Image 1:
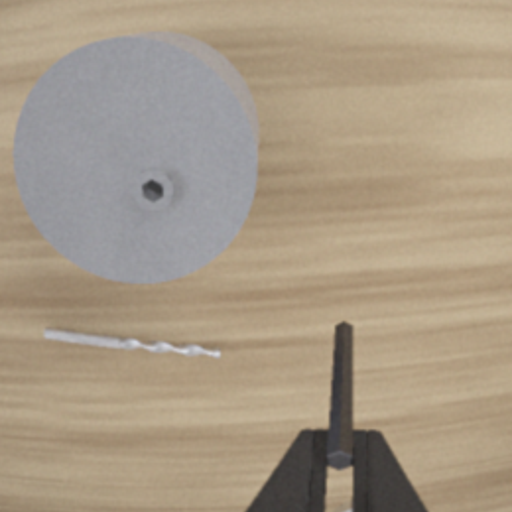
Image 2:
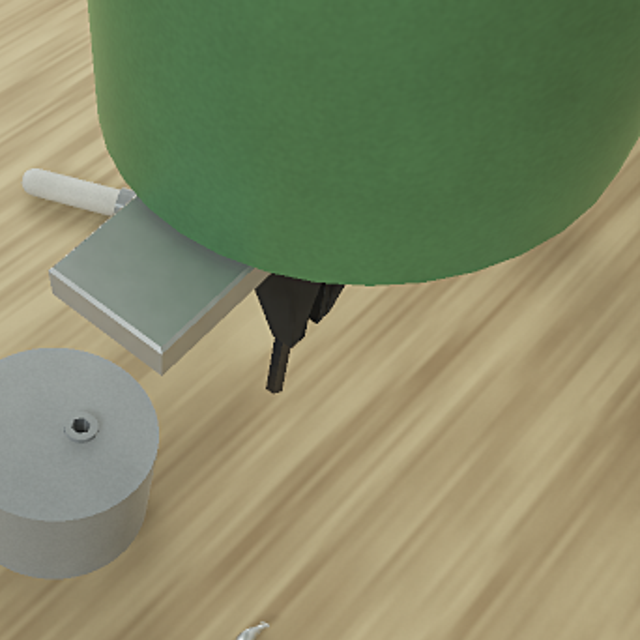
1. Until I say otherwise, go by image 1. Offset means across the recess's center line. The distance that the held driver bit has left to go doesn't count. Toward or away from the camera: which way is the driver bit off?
Away from the camera

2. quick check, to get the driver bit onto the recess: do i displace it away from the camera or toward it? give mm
toward the camera, 22 mm

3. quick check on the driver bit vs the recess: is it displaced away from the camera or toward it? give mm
away from the camera, 22 mm

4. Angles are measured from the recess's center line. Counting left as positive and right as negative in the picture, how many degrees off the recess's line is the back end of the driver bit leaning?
9°

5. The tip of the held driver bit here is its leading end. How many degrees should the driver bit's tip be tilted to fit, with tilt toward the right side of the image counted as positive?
-9°

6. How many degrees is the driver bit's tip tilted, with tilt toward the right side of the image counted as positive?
9°

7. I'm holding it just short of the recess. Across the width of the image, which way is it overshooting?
To the right.

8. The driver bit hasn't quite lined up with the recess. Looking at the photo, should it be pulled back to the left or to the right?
It should be pulled back to the left.

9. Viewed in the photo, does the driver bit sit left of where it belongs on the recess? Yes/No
No
